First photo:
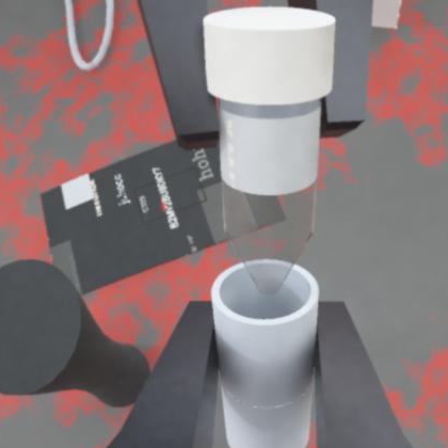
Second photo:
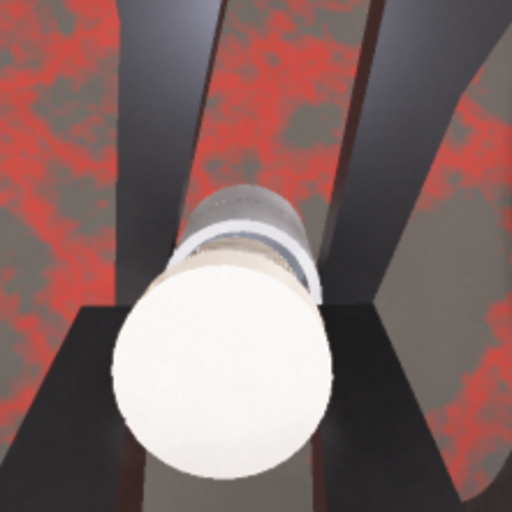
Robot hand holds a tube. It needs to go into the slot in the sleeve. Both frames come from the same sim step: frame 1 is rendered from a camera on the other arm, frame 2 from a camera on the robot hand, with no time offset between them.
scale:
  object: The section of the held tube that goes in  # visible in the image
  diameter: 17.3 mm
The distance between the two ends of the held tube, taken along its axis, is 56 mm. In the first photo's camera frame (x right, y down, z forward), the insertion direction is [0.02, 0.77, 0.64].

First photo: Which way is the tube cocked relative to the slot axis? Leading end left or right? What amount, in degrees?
1 deg left
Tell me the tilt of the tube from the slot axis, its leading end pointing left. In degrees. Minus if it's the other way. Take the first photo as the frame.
1
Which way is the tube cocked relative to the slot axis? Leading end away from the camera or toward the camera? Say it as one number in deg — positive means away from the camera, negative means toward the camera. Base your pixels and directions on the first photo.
2
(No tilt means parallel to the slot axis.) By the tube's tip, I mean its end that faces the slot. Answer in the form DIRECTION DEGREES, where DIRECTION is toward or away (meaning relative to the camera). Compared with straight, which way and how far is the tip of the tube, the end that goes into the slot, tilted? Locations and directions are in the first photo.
away 2
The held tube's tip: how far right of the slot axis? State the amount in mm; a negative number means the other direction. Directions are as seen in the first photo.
1
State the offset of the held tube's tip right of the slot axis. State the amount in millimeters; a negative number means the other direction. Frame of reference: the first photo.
1
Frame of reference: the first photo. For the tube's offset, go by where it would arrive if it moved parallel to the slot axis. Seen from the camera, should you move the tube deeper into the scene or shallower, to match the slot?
Deeper
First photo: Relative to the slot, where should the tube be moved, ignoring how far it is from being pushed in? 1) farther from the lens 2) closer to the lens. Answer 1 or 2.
1
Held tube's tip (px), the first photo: (268, 288)
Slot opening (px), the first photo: (265, 289)
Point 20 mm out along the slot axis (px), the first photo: (263, 208)
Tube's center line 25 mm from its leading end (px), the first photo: (269, 183)
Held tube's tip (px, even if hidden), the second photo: (238, 285)
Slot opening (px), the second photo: (240, 299)
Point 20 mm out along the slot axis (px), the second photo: (238, 330)
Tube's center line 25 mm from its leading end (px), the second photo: (232, 316)
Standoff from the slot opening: 2 mm
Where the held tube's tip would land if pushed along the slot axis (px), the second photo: (238, 282)
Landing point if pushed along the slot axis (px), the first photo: (268, 296)
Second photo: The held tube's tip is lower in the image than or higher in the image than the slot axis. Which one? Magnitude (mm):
3 mm higher
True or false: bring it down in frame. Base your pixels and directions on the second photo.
True
